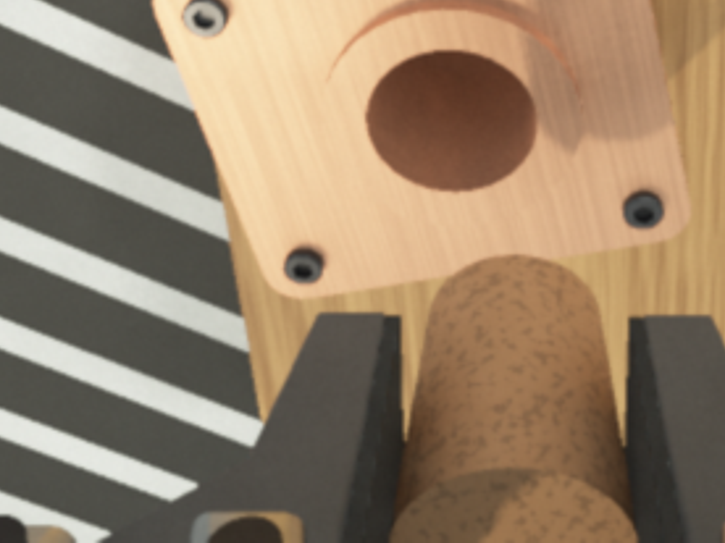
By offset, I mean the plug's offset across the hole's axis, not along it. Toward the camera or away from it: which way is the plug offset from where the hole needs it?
Away
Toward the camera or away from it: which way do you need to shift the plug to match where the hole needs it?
Toward
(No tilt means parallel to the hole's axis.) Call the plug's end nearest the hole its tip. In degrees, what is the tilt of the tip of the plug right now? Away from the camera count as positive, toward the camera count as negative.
+2°
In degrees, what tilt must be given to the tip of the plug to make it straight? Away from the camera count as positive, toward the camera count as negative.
-2°
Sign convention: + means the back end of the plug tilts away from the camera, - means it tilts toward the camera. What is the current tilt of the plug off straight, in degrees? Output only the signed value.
-2
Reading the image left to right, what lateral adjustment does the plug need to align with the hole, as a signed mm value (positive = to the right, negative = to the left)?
-8.0 mm
